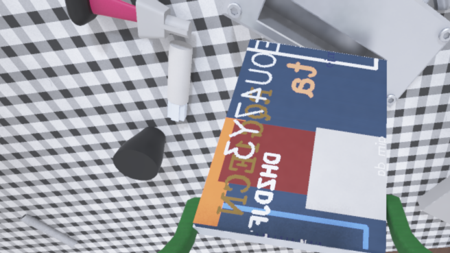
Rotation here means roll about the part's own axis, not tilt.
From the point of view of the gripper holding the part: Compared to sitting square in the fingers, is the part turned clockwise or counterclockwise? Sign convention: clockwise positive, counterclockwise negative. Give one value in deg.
4
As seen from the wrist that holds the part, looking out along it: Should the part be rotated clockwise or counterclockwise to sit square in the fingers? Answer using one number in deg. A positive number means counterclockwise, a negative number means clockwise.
4
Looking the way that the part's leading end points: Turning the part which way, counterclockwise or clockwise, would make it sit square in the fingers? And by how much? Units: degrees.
4° counterclockwise
